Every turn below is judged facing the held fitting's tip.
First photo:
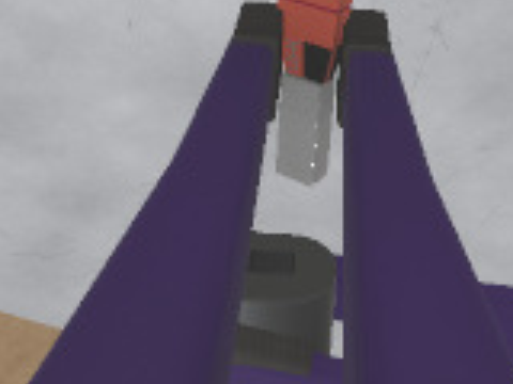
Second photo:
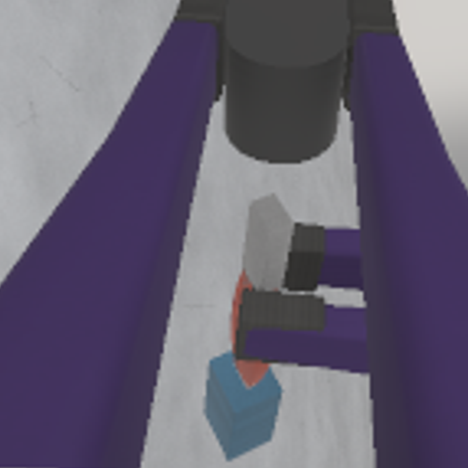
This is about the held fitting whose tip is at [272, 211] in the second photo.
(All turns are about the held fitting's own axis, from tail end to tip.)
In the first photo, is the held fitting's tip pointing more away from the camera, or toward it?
Away

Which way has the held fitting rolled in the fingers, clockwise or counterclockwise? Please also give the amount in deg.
Counterclockwise, 30.9 deg

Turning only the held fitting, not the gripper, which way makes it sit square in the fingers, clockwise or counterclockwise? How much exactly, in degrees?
Clockwise, 30.9 deg
